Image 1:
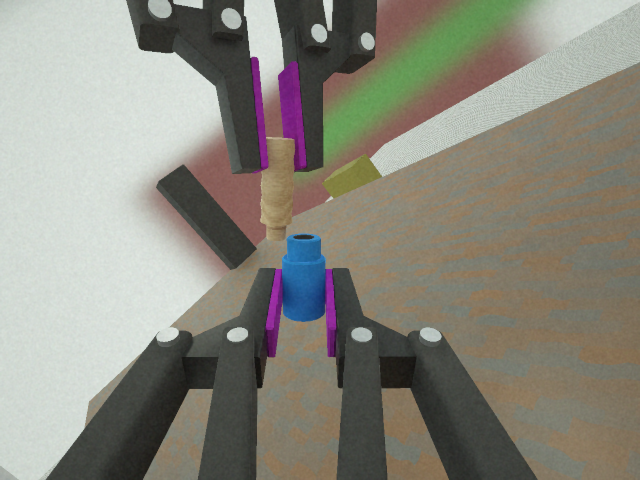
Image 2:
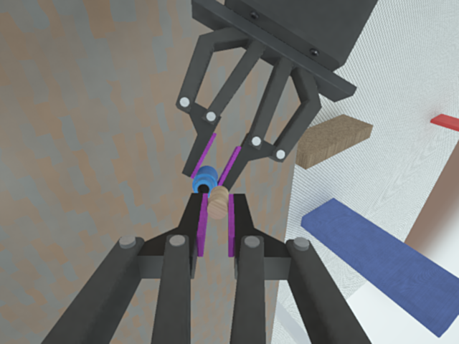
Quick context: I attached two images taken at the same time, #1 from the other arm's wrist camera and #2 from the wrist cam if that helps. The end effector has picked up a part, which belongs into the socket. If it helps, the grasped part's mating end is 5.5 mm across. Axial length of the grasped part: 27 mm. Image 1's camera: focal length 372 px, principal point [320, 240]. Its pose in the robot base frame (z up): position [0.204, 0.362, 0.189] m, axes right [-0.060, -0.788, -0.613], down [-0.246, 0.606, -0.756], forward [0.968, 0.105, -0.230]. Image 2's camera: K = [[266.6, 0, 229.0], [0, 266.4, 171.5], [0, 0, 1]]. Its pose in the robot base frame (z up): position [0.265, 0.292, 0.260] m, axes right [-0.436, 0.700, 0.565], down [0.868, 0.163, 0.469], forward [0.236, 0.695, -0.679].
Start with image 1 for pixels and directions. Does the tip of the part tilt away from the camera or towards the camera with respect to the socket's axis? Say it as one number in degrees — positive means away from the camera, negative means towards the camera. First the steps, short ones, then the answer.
If it were straight, the part would be seen about 76° from end-on
It's seen about 71° from end-on
Its tail end leans 76 - 71 = 5° towards the camera, so its tip points away from the camera
So: +5
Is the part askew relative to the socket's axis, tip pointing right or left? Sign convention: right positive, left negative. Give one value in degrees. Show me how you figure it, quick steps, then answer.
Tip at [276, 238]
20 mm back along its center line: [277, 167]
If it were straight, that would be at [274, 166]
The difference has a component of 3.4 px right
At about 3.74 px/mm, that's 3.4 / 3.74 = 0.9 mm
Its tail end leans asin(0.9 / 20) = 3° that way, so its tip points left
So: -3
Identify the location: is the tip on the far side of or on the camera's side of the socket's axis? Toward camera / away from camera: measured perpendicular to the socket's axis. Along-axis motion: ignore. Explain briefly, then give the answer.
Image 1: tip at [276, 238], socket at [303, 237]
Image 2: tip at [219, 192], socket at [203, 189]
Let g be the gap along the axis, d the offset away from image 1's camera, and s the offset to the right in image 1
s ≈ -7.9 mm
In image 1 it looks -0.3 mm out along the axis: 0.97 g + 0.24 d + 0.01 s = -0.3
In image 2 it looks -0.8 mm out along the axis: 0.34 g + 0.93 d - 0.16 s = -0.8
Solving: g = 0.4 mm, d = -2.3 mm
So: Camera's side
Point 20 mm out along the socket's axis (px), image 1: [303, 167]
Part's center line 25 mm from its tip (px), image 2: [217, 207]
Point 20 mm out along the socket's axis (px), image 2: [199, 205]
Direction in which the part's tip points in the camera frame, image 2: [0.00, -0.18, 0.98]
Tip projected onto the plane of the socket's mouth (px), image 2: [219, 191]
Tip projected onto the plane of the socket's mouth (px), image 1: [276, 239]
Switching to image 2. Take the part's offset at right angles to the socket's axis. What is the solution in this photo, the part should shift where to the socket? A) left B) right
A
